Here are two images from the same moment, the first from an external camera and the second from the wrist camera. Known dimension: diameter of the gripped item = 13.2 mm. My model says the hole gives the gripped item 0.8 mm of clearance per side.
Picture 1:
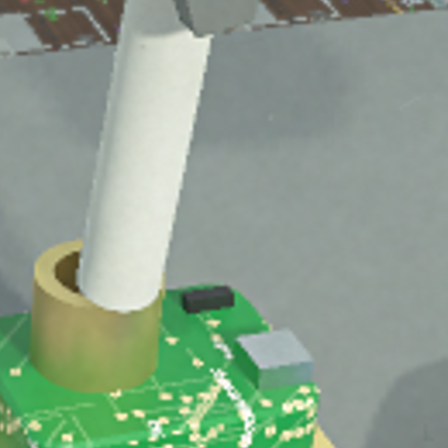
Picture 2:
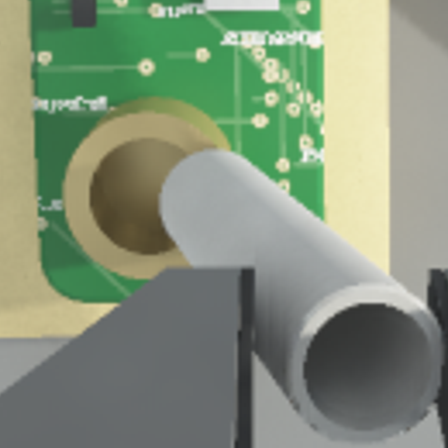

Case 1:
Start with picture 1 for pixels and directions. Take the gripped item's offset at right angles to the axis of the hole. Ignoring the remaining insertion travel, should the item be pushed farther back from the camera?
Yes.

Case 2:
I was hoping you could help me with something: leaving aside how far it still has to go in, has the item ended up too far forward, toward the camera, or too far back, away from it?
forward

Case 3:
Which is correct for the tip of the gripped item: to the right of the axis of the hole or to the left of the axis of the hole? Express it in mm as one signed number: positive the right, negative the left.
3.1

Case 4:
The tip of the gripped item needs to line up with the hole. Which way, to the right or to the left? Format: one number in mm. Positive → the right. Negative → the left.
-3.1

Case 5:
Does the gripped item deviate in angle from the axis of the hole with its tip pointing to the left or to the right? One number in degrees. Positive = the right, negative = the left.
-4

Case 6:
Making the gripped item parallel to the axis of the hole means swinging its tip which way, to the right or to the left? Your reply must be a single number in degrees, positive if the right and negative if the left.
4

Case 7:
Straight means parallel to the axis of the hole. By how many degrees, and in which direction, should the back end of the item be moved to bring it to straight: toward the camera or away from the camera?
10°, away from the camera

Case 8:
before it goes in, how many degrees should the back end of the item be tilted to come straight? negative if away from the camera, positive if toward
-10°
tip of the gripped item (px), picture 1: (118, 282)
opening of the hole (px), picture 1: (99, 273)
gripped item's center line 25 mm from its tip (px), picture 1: (140, 163)
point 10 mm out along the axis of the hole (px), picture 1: (103, 220)
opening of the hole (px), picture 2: (148, 196)
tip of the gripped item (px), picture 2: (213, 202)
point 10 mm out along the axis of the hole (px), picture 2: (142, 211)
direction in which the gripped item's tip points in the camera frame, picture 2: [-0.19, -0.18, 0.97]
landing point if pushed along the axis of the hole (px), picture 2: (214, 198)
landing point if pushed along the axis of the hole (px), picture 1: (116, 300)
